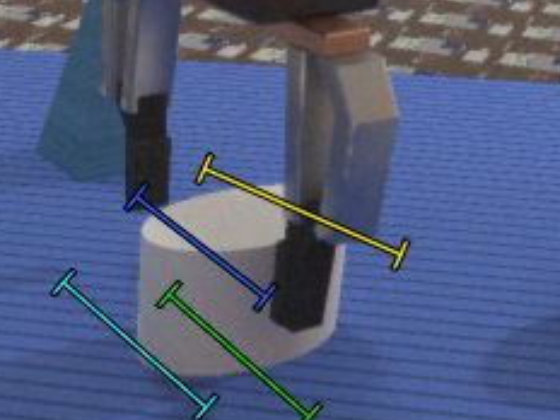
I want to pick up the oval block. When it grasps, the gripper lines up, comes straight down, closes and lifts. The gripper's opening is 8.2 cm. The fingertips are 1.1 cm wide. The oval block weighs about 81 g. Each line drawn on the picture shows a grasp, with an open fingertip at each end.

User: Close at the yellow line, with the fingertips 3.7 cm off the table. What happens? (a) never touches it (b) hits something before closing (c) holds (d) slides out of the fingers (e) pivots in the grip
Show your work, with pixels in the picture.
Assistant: Open fingertips: (204, 168) and (400, 254)
Way in: clear.
The fingers overlap it by 0.5 cm from their tips.
Width at the pads: 3.2 cm
Once gripped, the pads press on it about 20° from head-on.
Weight: about 81 g
Center of mass: (243, 277), 2.4 cm horizontally from the middle of where it's gripped
The pads can hold that.
Answer: c
